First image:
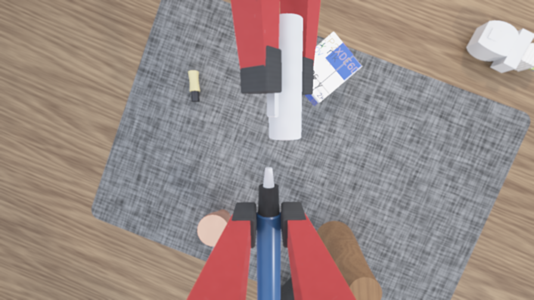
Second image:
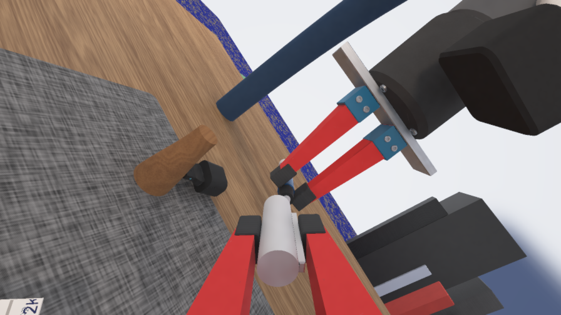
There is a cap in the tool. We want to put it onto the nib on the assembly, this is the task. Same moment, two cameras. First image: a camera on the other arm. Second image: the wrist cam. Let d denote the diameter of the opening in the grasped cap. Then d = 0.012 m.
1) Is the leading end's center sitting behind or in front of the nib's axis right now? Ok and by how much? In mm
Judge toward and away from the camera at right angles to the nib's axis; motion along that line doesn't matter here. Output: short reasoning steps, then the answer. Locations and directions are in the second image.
The second image: leading end at (277, 207), nib at (286, 205)
The first image: leading end at (284, 137), nib at (268, 168)
Let g be the gap along the axis, d the offset away from the second image's camera, and s the offset to the right in the second image
s ≈ -5.5 mm
In the second image it looks 0.9 mm out along the axis: 0.42 g + 0.91 d + 0.04 s = 0.9
In the first image it looks 13.9 mm out along the axis: 0.97 g + 0.16 d - 0.2 s = 13.9
Solving: g = 14.1 mm, d = -5.3 mm
Answer: 5.3 mm in front
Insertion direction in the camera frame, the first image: [0.00, 0.98, 0.18]
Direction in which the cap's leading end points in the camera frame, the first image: [0.02, 0.98, 0.20]
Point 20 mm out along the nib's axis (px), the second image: (287, 221)
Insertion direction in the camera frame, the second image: [0.01, -0.23, 0.97]
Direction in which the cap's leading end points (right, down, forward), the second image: [-0.02, -0.23, 0.97]
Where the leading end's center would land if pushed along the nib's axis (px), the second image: (277, 197)
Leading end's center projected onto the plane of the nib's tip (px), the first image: (284, 167)
